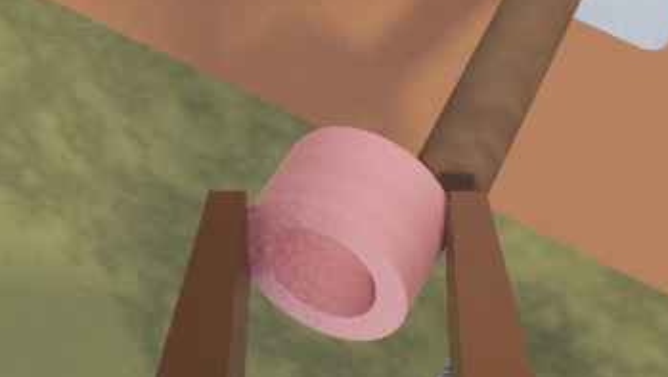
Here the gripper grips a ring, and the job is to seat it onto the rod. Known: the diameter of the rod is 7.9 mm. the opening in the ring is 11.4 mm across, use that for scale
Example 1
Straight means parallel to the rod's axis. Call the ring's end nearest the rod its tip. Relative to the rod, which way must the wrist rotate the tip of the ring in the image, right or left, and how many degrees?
Left, 3 degrees
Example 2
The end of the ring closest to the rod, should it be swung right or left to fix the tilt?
It should be swung left.
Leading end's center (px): [370, 194]
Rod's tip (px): [446, 187]
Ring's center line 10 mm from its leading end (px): [324, 266]
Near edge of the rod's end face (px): [459, 163]
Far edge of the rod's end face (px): [433, 209]
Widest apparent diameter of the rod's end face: 81 px
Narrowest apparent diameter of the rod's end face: 53 px
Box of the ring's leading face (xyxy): [290, 124, 453, 260]
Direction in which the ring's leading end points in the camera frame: [0.44, -0.62, 0.65]
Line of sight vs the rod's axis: 49°
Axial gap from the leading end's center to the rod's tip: 5 mm
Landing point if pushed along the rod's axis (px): [387, 163]
